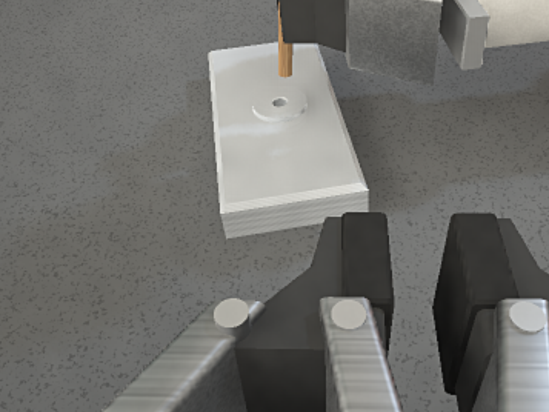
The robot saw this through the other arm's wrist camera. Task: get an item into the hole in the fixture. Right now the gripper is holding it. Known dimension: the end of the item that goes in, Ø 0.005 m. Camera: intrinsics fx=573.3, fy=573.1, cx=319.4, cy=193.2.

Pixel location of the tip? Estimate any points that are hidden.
[285, 73]
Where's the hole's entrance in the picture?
[279, 101]
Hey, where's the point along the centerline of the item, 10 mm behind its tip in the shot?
[285, 47]
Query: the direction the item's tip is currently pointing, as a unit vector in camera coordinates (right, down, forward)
[-0.05, 0.73, 0.68]
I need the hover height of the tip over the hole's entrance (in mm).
12.0
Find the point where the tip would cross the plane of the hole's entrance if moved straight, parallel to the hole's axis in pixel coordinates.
[287, 101]
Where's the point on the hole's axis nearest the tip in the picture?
[276, 73]
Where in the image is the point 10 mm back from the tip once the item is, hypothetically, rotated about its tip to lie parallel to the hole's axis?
[282, 48]
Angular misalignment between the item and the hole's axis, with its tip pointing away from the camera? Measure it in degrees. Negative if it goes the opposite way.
-1
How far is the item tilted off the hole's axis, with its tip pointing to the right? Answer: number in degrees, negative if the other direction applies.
-6
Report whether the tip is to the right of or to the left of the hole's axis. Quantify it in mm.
3.1 mm right
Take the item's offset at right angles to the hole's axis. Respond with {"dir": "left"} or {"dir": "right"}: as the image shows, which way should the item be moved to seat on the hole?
{"dir": "left"}
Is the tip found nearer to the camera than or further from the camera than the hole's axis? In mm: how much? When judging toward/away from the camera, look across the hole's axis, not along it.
0.5 mm nearer
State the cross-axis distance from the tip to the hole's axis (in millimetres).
3.1
